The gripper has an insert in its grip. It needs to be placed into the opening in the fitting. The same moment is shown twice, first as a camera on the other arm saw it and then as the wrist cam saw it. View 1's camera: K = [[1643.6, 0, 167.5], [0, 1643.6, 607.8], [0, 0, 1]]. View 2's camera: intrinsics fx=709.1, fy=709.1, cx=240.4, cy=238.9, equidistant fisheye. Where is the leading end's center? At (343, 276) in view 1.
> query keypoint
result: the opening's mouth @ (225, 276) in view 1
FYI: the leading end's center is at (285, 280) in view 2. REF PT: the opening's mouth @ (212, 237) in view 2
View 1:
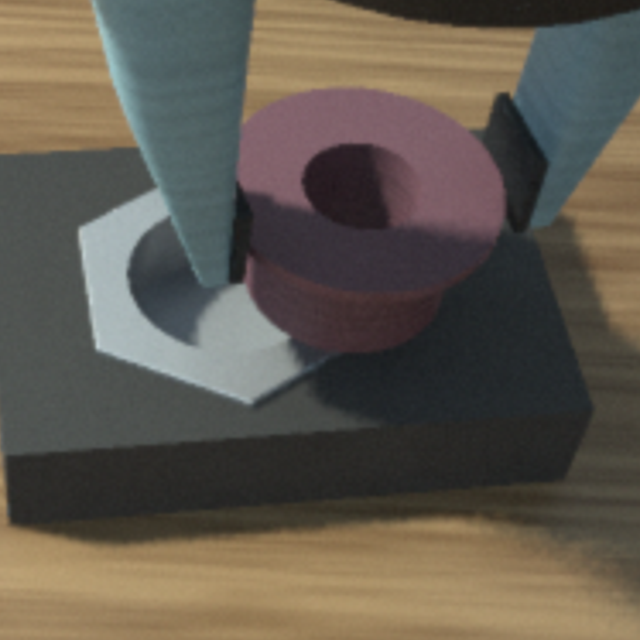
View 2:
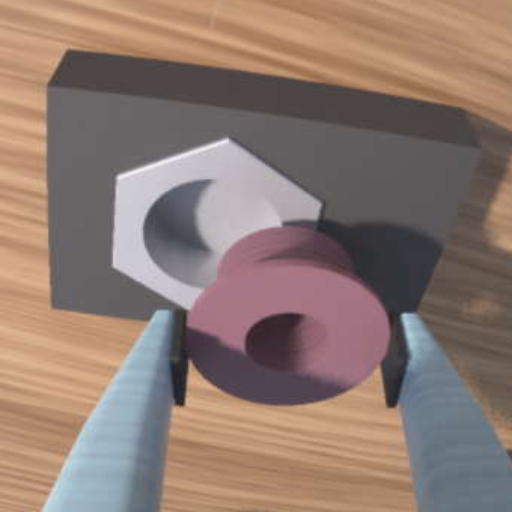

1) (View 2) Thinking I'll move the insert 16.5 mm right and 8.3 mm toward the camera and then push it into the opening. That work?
No. That move goes the wrong way. Shift the insert 16.5 mm left and 8.3 mm toward the camera. Then guide it straight in.
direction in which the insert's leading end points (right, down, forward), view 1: [-0.05, 0.53, 0.85]
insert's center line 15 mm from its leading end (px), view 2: (287, 328)
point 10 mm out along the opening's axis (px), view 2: (210, 267)
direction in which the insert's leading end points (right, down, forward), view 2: [0.02, -0.63, 0.78]
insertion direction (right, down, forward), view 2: [0.02, -0.63, 0.78]
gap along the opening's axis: 4.8 mm
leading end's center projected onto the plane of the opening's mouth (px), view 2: (284, 267)
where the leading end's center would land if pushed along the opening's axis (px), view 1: (339, 296)
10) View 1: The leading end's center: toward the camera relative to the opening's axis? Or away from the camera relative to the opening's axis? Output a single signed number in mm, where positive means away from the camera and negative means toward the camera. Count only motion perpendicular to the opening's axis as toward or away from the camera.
-0.5
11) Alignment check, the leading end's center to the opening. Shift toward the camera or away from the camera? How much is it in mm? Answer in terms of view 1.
away, 0.5 mm
